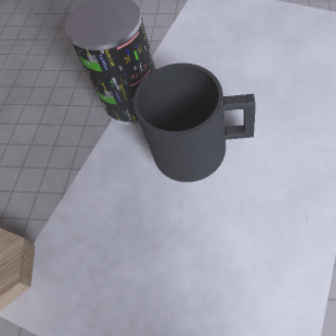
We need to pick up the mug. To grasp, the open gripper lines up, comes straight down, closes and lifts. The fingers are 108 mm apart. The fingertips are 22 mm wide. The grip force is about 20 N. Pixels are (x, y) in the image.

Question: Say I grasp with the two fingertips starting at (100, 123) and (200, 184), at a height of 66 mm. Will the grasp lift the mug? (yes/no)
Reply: no
